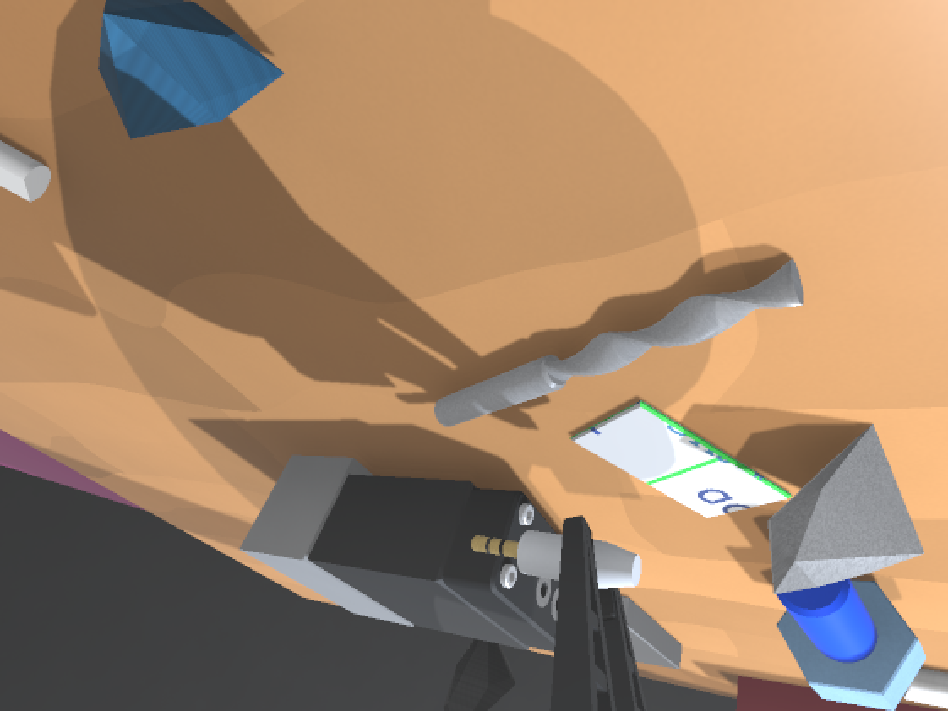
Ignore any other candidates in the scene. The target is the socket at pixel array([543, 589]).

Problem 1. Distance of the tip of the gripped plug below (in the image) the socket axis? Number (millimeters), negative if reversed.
-9.0

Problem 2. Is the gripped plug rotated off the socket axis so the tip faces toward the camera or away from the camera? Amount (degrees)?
0°

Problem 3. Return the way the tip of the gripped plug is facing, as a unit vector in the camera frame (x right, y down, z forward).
[-0.86, -0.01, 0.51]

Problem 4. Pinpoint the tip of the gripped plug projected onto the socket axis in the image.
(544, 589)

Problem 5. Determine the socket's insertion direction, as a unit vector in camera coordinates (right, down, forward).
[-0.87, 0.03, 0.50]

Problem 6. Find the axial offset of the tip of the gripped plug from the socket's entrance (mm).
0.2

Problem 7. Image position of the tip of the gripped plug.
(474, 542)

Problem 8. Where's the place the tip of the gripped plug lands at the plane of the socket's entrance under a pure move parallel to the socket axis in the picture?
(473, 542)

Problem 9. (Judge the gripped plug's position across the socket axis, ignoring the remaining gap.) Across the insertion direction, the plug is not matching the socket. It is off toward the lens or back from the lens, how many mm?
Toward the lens, 41.0 mm.

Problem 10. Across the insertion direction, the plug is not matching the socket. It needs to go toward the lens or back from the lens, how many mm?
Back from the lens, 41.0 mm.

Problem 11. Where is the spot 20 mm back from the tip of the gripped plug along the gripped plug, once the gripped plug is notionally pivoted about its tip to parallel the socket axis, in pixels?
(552, 552)

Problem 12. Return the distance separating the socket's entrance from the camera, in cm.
17.2 cm

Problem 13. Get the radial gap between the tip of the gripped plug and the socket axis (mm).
42.0
